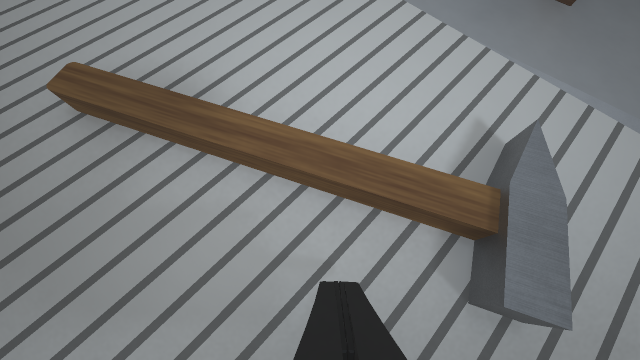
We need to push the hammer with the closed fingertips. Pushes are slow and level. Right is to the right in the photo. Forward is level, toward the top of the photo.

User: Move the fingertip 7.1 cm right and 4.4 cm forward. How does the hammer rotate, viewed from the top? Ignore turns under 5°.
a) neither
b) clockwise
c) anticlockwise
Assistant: b
